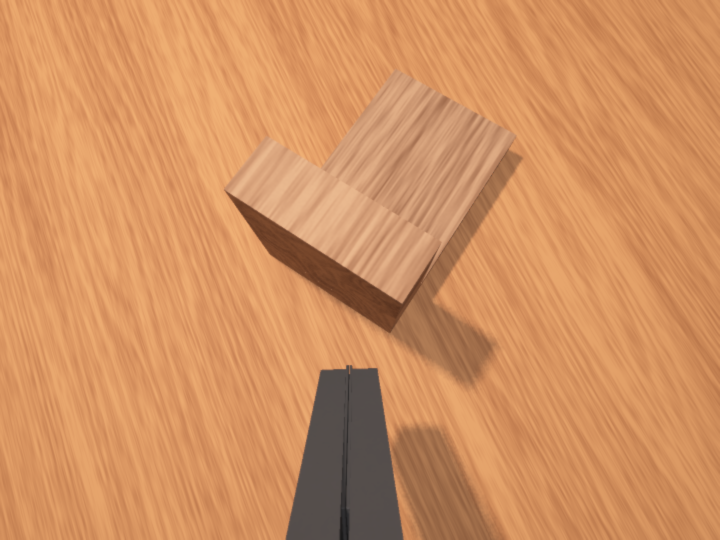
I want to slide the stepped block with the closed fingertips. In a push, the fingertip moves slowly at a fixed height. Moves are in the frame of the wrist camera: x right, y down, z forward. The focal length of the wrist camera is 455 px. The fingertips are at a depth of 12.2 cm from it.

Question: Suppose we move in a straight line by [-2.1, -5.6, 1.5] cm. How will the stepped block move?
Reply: It slides, and turns clockwise by about 20° (seen from above).
